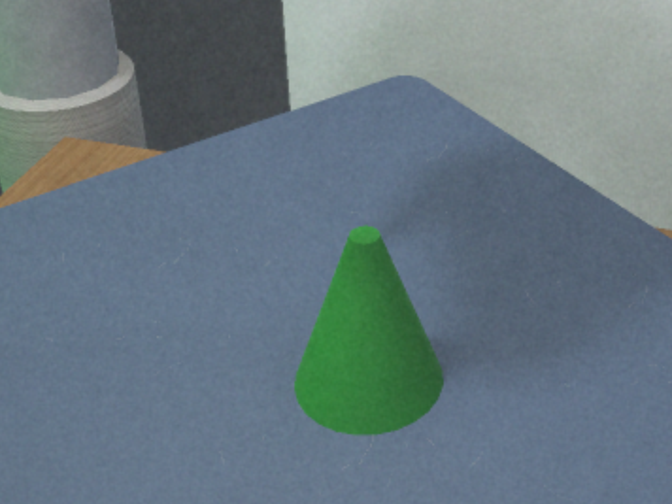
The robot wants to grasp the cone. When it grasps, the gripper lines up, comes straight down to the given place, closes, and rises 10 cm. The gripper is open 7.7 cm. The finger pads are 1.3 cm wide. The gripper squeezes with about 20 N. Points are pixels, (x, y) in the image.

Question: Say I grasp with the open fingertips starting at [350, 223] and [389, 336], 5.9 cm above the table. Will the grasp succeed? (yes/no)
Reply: yes
